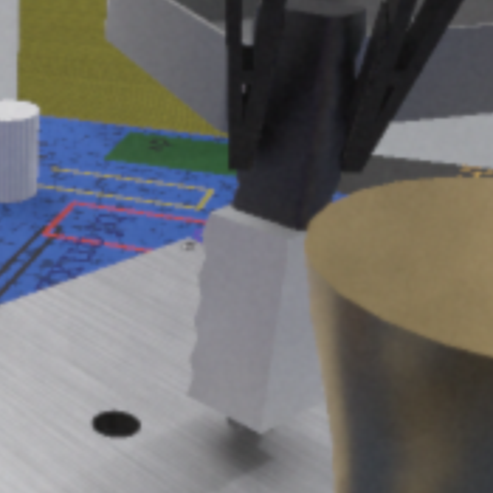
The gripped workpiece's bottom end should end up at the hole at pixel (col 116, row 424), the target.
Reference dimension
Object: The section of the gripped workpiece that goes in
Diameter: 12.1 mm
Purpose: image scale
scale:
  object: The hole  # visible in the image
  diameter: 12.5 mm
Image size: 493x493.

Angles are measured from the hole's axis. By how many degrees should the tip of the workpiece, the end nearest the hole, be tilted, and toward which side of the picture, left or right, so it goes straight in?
2° to the left
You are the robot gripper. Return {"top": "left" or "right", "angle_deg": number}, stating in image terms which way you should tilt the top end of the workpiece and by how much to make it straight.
{"top": "right", "angle_deg": 2}
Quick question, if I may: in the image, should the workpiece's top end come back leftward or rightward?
It should come back 2° rightward.
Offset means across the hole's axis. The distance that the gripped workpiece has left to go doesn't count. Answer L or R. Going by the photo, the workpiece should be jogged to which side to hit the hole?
L
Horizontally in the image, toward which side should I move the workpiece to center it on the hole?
The left.
